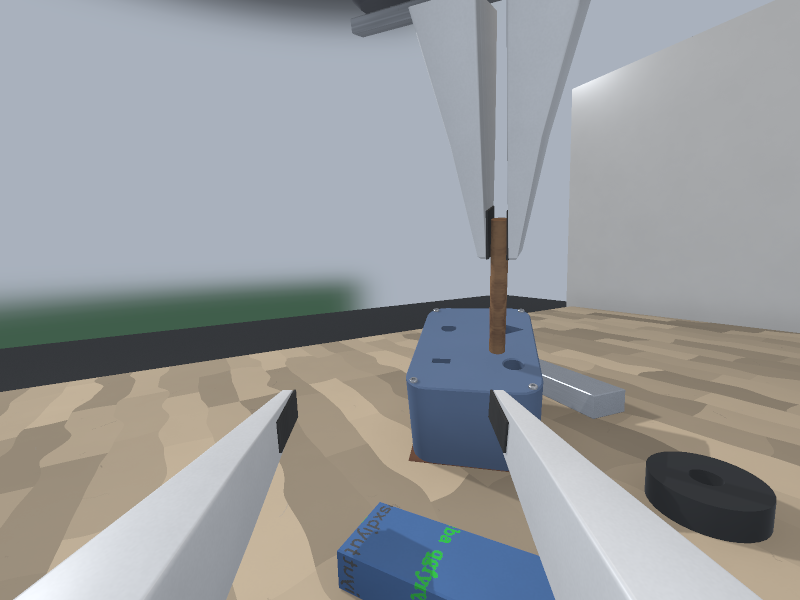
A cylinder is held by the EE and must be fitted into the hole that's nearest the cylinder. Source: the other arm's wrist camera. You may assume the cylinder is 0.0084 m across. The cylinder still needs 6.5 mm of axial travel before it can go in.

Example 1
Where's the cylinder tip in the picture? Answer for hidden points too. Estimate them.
(497, 350)

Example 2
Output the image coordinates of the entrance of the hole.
(513, 363)

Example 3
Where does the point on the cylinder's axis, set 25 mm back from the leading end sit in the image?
(498, 308)

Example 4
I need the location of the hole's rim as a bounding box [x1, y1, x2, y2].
[503, 358, 523, 369]

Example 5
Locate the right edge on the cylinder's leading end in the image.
(505, 350)

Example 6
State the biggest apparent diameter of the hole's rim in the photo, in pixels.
20

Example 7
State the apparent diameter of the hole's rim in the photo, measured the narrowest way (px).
10

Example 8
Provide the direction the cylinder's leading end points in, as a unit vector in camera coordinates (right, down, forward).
[0.08, 0.92, 0.39]

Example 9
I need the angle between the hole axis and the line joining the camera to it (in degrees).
58

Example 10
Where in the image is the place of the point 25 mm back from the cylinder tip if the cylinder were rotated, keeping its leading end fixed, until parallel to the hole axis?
(497, 308)

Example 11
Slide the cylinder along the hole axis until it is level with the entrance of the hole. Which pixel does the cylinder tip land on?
(496, 360)

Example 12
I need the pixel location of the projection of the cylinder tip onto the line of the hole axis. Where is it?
(513, 353)

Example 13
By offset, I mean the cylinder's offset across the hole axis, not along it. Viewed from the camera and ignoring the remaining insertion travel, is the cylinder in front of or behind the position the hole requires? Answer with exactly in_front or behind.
behind

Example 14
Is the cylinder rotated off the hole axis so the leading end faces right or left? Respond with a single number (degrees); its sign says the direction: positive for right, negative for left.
-1

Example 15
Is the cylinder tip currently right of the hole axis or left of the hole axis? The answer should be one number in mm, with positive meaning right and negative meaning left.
-8.7
